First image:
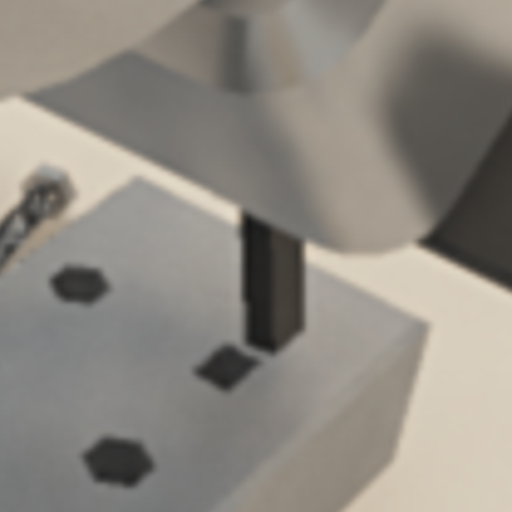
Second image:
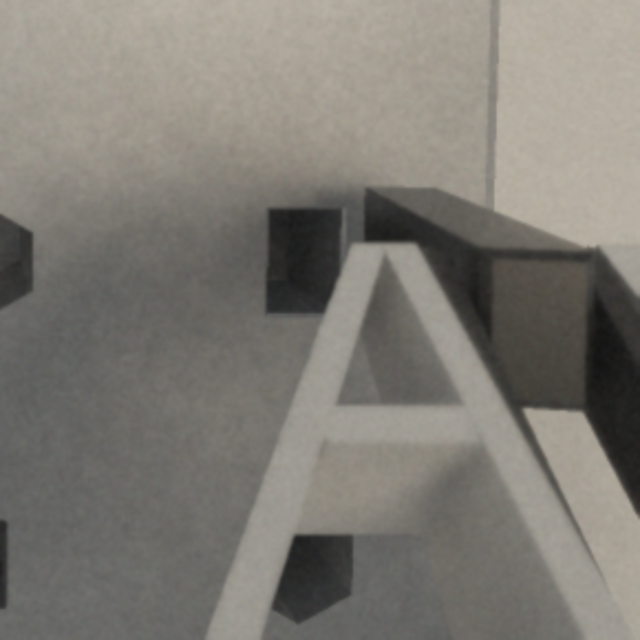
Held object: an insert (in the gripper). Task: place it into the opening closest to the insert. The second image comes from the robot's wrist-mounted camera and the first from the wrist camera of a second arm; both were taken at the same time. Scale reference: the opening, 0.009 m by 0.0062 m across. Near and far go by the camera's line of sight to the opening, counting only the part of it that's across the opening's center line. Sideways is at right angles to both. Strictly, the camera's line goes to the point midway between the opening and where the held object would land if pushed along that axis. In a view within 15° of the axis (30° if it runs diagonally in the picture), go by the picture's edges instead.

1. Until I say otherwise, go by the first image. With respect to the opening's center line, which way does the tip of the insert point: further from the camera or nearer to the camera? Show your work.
If it were straight, the insert would be seen about 48° from end-on
It's seen about 56° from end-on
Its back end leans 56 - 48 = 8° further from the camera, so its tip points nearer to the camera
=> Nearer
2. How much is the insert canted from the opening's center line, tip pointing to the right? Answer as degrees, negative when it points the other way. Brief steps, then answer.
Tip at (275, 340)
10 mm back along its center line: (273, 281)
If it were straight, that would be at (285, 288)
The difference has a component of 13.0 px to the left
At about 7.28 px/mm, that's 13.0 / 7.28 = 1.8 mm
Its back end leans asin(1.8 / 10) = 10° that way, so its tip points to the right
=> 10
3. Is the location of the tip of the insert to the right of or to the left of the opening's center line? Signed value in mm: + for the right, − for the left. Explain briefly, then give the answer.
Tip at (275, 340), opening at (227, 366)
Gap along the axis ≈ 6.2 mm
Pushed straight in, it lands at (268, 370)
Its miss has a component of 41.7 px to the right
Scale that way ≈ 6.97 px/mm
Offset = 41.7 / 6.97 = 6.0 mm
=> 6.0
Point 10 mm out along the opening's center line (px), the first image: (236, 315)
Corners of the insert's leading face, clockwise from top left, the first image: (249, 347), (276, 324), (301, 332), (273, 355)
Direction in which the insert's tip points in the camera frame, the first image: [0.15, 0.81, 0.57]
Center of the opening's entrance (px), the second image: (305, 261)
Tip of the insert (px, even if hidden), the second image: (397, 236)
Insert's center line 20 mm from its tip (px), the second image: (468, 284)
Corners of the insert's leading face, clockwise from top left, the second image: (370, 192), (427, 193), (425, 281), (369, 279)
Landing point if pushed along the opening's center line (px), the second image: (366, 223)
